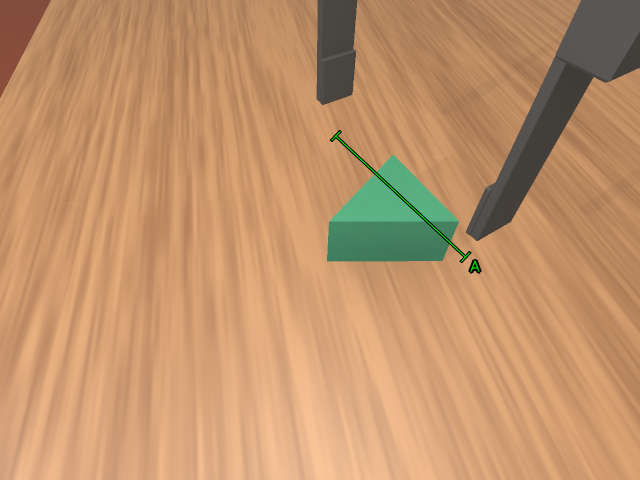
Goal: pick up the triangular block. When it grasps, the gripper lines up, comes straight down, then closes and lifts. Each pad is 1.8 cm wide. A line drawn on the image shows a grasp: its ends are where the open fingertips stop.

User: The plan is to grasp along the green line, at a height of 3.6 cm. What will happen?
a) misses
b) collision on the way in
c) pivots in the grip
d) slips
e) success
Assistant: a
